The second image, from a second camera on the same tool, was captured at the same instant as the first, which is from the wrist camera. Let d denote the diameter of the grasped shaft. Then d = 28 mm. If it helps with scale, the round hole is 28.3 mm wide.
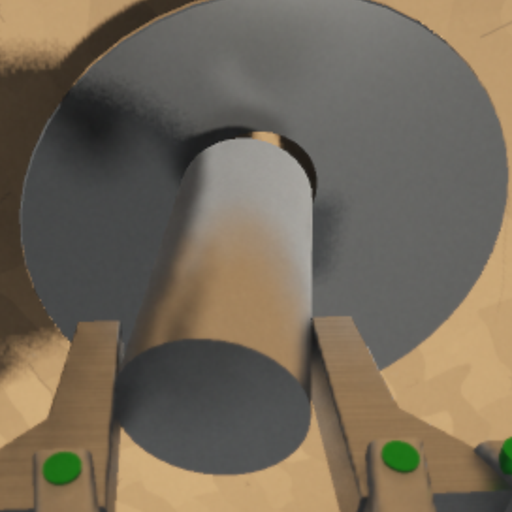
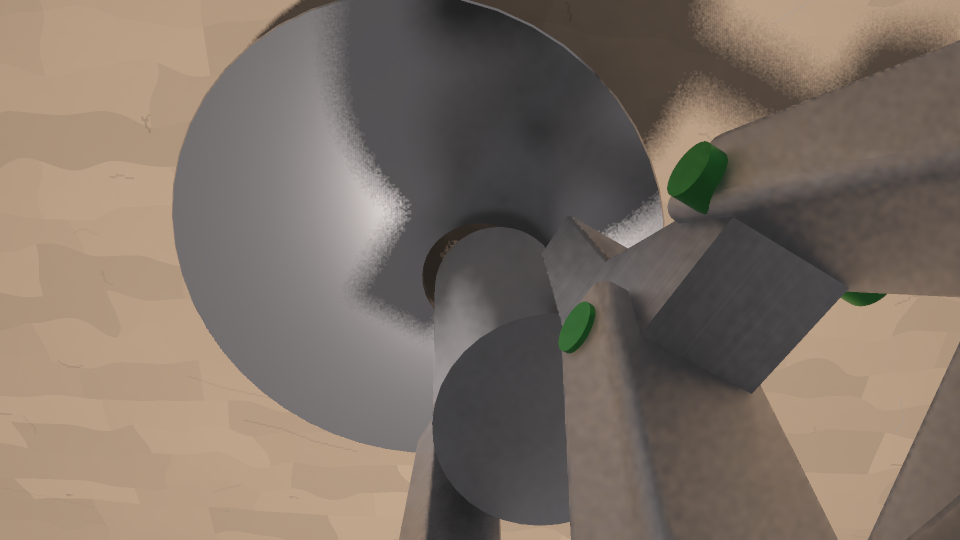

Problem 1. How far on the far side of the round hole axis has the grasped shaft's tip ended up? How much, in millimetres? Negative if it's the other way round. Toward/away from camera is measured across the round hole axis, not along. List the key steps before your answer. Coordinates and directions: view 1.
View 1: tip at [245, 200], round hole at [254, 191]
View 2: tip at [497, 289], round hole at [481, 279]
Let g be the gap along the axis, d the offset away from view 1's camera, and s the offset to the right in view 1
s ≈ -2.5 mm
In view 1 it looks 1.3 mm out along the axis: 0.52 g + 0.86 d + 0.01 s = 1.3
In view 2 it looks 3.8 mm across the axis (right is positive): -0.99 d - 0.16 s = 3.8
Solving: g = 8.2 mm, d = -3.4 mm
Answer: -3.4
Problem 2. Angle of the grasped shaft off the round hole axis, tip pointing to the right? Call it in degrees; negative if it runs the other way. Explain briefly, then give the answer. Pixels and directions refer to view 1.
Tip at [245, 200]
50 mm back along its center line: [218, 364]
If it were straight, that would be at [287, 368]
The difference has a component of 65.3 px to the left
At about 6.57 px/mm, that's 65.3 / 6.57 = 9.9 mm
Its tail end leans asin(9.9 / 50) = 11° that way, so its tip points to the right
Answer: 11
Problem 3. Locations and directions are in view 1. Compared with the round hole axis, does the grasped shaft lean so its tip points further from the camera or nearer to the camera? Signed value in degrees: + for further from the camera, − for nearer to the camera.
4
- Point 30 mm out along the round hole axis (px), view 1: [276, 270]
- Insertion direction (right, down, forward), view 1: [-0.09, -0.63, 0.77]
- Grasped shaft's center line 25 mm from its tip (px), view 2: [512, 326]
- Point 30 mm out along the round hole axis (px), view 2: [476, 347]
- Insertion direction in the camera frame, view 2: [0.04, -0.41, 0.91]
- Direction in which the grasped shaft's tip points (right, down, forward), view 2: [-0.07, -0.24, 0.97]
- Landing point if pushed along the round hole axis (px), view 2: [498, 273]
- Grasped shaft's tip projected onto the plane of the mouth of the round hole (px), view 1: [240, 181]
